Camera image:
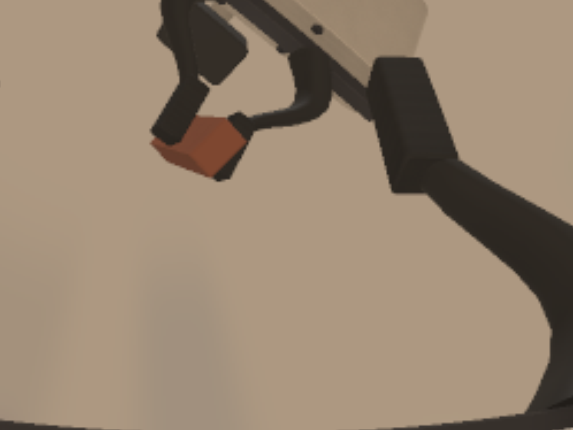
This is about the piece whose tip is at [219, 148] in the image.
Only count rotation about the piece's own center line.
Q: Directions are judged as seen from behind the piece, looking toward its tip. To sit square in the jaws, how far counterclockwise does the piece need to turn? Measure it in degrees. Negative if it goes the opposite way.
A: -10.4
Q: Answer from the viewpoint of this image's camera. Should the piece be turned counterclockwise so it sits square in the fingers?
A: yes
